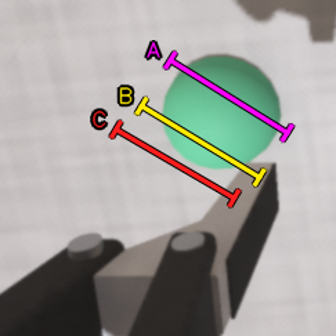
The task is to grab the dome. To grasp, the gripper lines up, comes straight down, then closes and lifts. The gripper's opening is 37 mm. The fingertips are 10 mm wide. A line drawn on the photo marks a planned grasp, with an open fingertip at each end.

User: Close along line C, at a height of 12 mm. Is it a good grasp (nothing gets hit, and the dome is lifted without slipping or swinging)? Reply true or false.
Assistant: false
